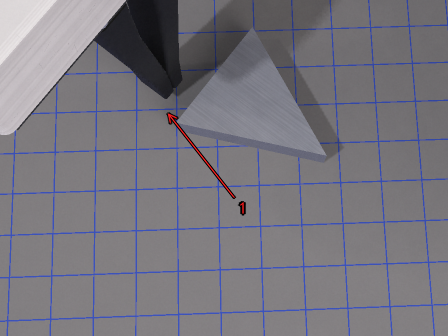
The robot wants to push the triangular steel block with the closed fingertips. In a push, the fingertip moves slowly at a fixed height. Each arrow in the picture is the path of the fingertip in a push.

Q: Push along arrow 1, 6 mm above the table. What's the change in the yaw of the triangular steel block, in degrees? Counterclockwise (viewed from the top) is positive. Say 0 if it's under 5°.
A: -17
